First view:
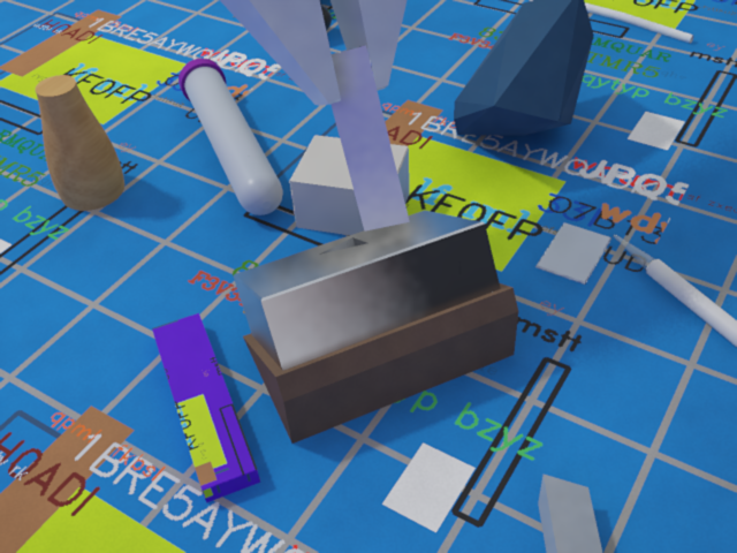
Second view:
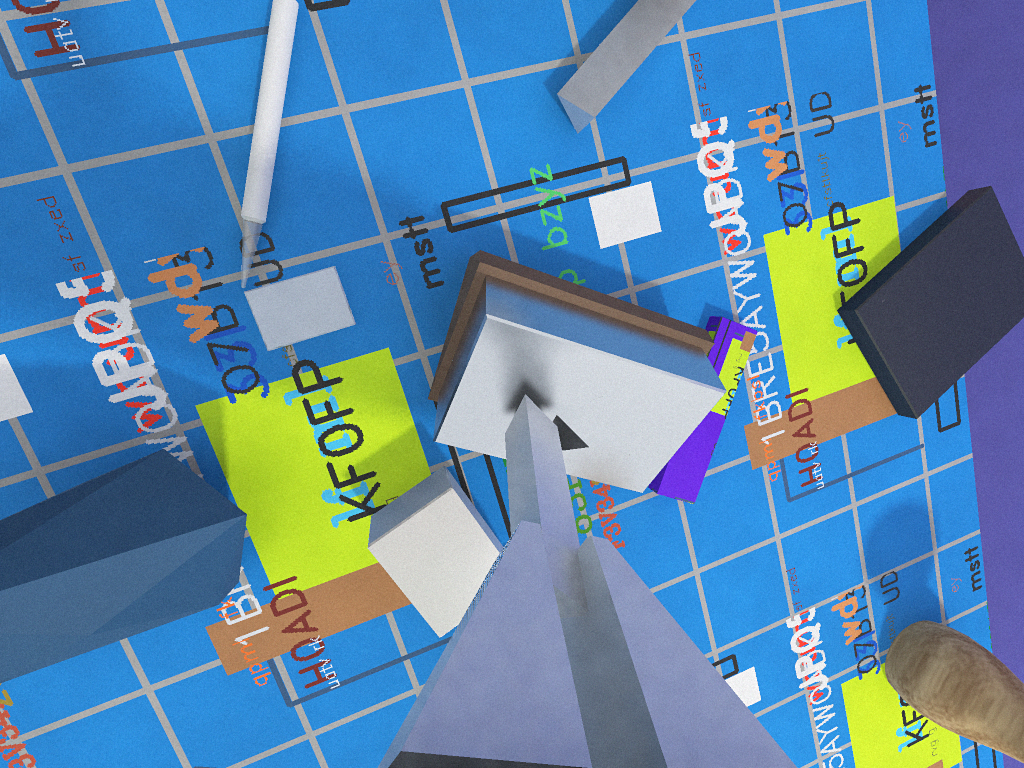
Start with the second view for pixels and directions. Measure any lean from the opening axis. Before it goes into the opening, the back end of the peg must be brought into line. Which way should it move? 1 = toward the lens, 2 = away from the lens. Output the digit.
2
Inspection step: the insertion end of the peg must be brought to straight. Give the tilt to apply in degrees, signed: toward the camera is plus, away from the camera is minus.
2°
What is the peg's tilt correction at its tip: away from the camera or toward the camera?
The tip needs 2° toward the camera.
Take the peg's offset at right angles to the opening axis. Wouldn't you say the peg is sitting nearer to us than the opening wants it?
Yes
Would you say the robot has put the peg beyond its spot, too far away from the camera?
No
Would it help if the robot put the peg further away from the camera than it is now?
Yes
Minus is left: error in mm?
-8 mm
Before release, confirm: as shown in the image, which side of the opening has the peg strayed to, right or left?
Left
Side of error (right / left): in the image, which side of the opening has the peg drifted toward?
Left
